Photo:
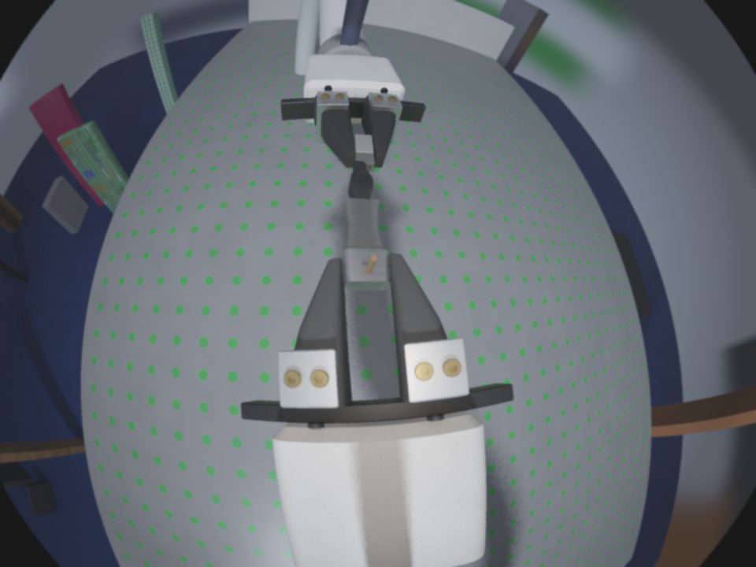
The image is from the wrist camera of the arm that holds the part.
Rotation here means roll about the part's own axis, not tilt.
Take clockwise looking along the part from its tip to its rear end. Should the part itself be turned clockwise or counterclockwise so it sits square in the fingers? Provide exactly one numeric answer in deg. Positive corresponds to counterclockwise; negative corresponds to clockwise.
-13
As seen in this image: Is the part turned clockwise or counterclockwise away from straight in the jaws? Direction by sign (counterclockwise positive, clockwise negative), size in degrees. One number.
-13
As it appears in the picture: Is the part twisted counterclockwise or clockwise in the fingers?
clockwise
